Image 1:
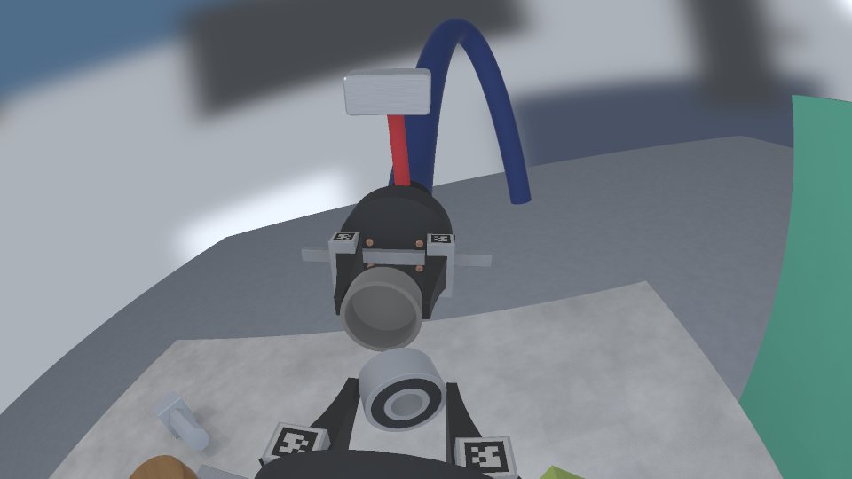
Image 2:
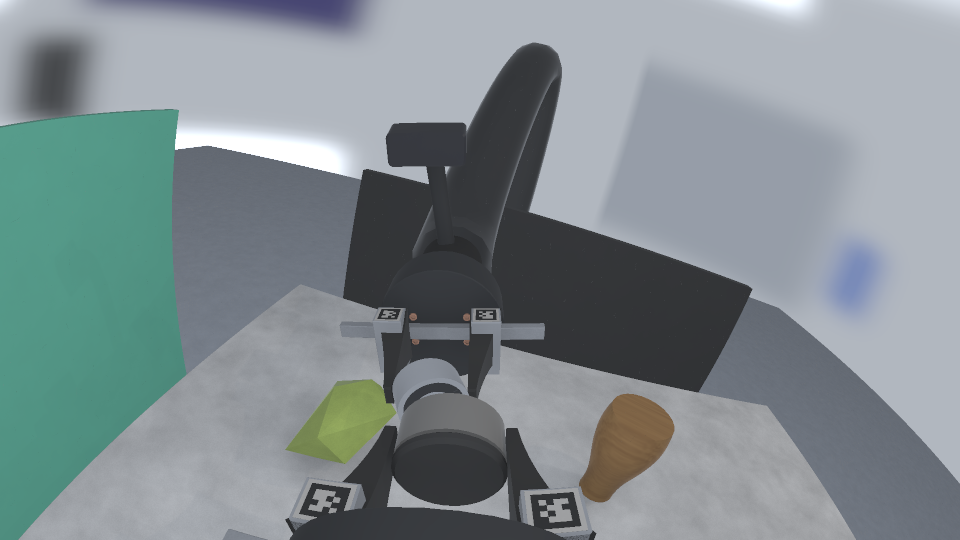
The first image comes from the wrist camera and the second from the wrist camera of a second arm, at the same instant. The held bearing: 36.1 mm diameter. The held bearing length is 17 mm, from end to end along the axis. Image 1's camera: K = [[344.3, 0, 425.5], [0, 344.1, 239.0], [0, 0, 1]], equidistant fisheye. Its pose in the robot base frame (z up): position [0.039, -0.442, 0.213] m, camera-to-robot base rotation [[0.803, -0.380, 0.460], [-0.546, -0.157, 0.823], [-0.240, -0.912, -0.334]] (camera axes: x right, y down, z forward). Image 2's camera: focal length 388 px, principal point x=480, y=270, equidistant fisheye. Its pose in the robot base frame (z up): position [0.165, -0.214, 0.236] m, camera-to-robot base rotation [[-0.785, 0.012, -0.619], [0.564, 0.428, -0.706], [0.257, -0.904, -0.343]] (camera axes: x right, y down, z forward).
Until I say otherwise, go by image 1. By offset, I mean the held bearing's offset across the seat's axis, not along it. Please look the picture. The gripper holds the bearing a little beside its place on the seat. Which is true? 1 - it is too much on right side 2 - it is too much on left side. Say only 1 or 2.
1

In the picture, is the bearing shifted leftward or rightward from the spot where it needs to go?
It's shifted rightward.

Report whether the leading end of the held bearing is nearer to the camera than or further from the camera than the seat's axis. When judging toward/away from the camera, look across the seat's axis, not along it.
Further

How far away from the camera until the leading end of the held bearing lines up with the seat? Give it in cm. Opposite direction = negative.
-1.20
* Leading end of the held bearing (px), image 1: x=396, y=378
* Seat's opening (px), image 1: x=380, y=318
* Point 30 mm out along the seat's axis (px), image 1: x=370, y=354
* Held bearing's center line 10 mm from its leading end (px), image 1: x=402, y=393
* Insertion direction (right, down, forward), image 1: [0.02, -0.31, 0.95]
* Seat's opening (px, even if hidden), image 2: x=452, y=431
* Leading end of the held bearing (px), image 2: x=434, y=407
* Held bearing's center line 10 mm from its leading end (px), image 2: x=429, y=395
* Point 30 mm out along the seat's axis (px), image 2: x=455, y=384
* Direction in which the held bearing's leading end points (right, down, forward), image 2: [0.33, 0.35, -0.88]
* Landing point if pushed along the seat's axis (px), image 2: x=428, y=452
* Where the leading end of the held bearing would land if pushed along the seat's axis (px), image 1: x=402, y=342

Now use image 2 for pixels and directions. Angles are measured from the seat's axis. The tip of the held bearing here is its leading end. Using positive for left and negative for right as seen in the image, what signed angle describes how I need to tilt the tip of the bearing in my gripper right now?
19°
